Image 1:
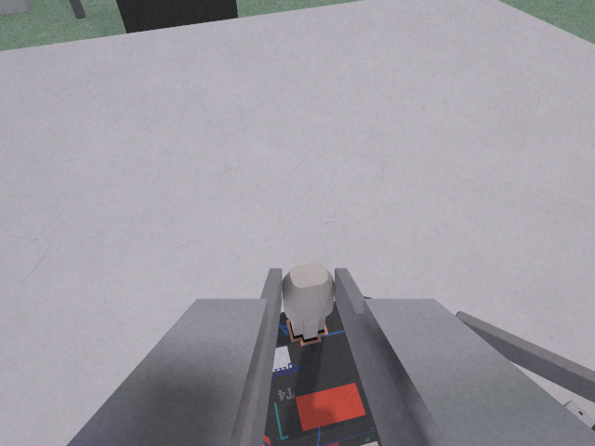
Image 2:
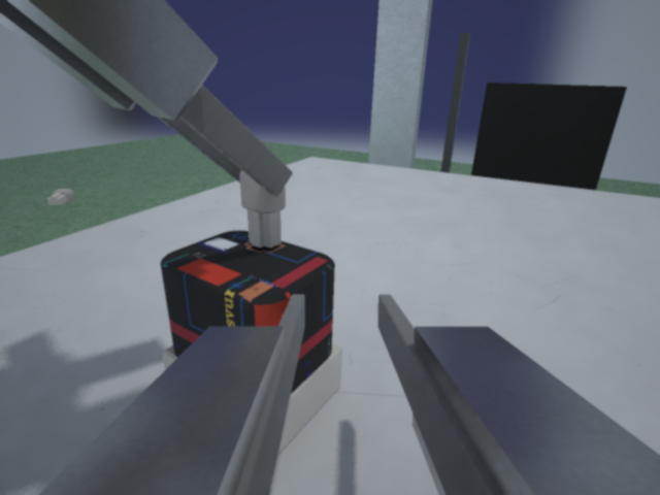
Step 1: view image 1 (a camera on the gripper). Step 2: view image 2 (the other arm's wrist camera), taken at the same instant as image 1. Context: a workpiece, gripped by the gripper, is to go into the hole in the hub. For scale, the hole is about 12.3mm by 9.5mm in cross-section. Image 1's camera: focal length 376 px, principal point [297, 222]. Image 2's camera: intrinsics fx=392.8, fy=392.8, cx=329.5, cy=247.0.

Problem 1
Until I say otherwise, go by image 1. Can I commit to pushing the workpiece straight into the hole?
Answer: Yes. It's lined up and straight, so slide it straight in.
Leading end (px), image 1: [307, 325]
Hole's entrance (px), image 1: [307, 327]
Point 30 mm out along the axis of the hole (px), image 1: [308, 284]
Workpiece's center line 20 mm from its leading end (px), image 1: [308, 297]
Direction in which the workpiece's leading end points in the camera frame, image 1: [0.00, 0.67, 0.74]
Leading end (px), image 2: [265, 242]
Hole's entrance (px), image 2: [264, 245]
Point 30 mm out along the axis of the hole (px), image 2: [261, 172]
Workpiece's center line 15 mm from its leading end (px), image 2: [263, 207]
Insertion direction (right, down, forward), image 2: [-0.03, 0.92, 0.39]
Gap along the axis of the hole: 1.1 mm
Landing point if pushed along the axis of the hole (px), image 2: [265, 245]
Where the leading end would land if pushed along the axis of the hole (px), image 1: [307, 326]
